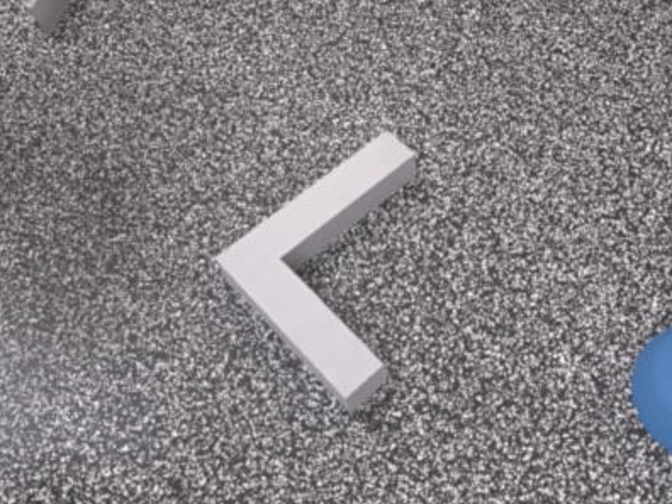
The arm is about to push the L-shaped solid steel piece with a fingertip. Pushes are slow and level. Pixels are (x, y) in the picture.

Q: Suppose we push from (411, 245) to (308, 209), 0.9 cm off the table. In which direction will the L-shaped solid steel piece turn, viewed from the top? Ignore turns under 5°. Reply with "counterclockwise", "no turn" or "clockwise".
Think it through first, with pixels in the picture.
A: In the picture, it goes mostly left.
The center of mass is at (318, 259).
The push's line passes above the center of mass.
Pushing left, above the center of mass, turns it counterclockwise.
Answer: counterclockwise
